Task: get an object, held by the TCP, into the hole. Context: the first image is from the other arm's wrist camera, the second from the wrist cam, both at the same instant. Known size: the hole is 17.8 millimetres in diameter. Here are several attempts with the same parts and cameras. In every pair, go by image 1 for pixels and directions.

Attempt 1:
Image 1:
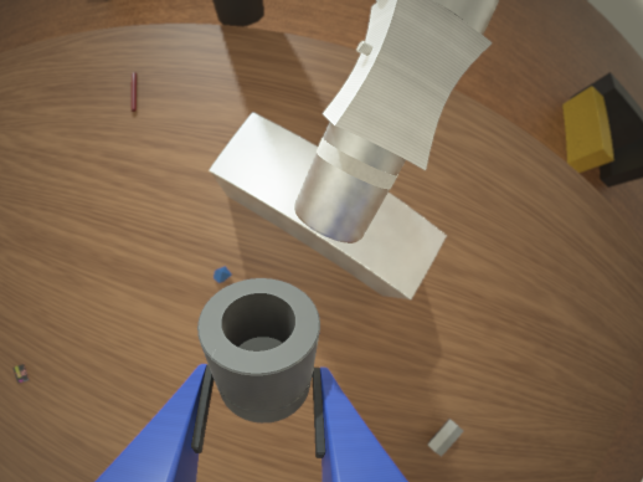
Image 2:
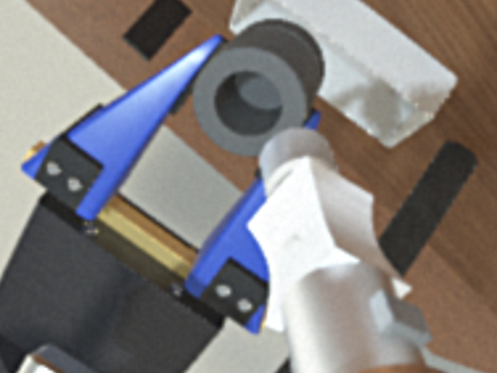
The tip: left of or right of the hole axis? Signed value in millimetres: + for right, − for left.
15
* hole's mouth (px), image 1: [258, 320]

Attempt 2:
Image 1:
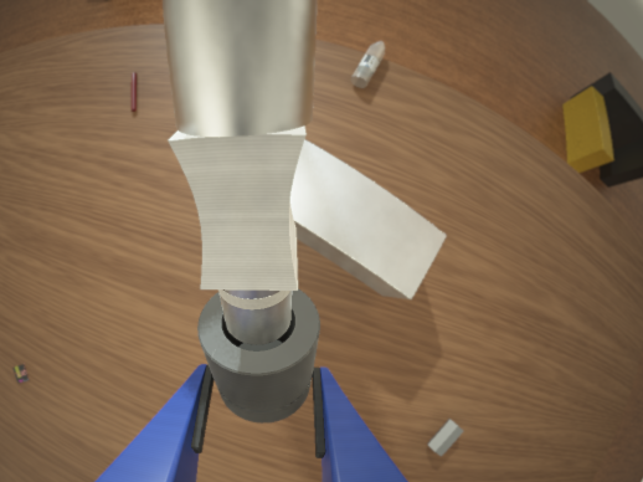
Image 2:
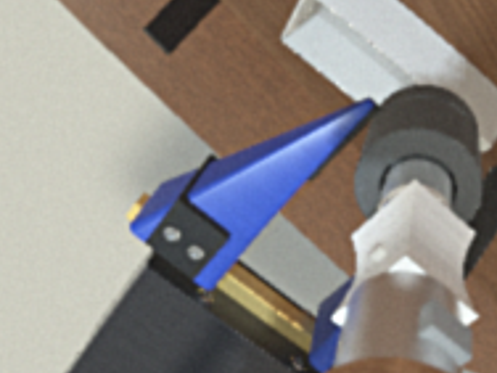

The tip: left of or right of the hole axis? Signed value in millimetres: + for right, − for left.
0
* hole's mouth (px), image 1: [258, 320]

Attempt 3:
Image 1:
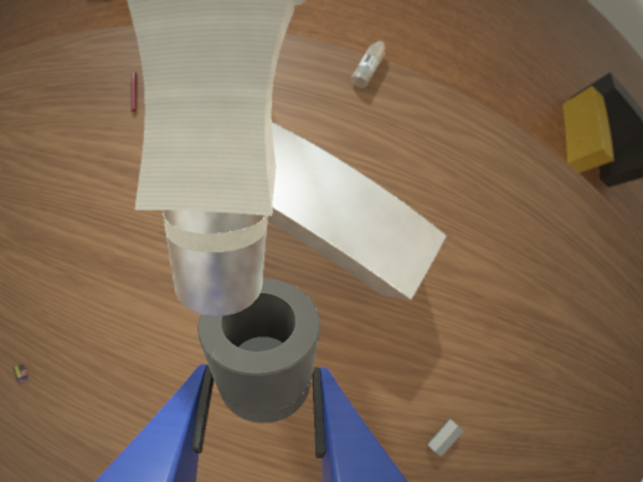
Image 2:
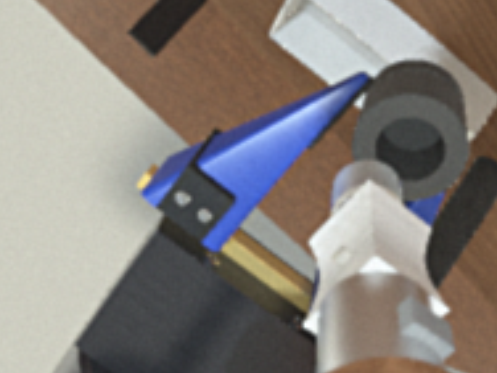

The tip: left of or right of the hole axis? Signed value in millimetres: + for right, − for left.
-7
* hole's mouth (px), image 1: [258, 320]

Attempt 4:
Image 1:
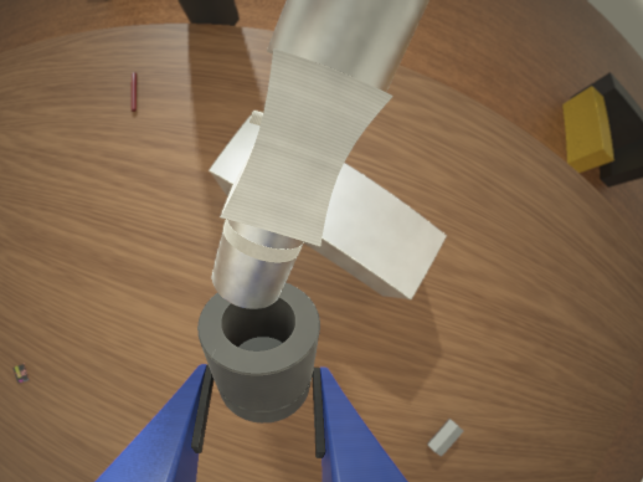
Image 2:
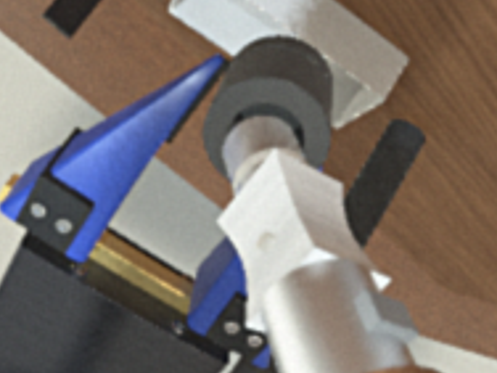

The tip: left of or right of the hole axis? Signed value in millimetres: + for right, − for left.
-2
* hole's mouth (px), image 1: [258, 320]

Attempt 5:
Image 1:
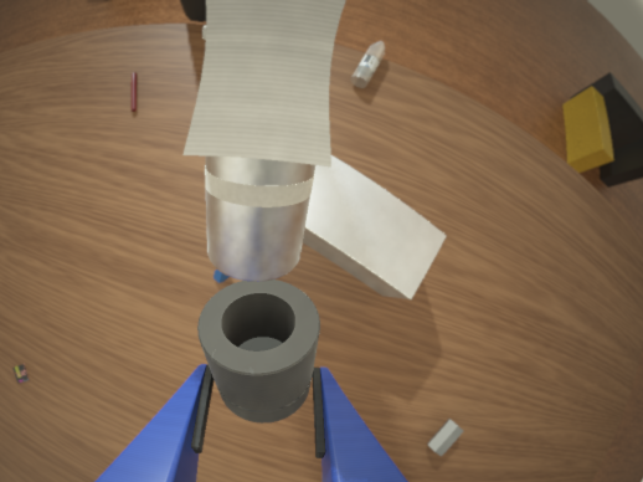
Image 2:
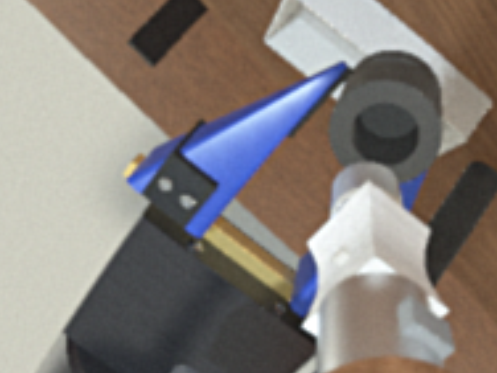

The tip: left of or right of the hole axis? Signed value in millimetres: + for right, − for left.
0
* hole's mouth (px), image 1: [258, 320]
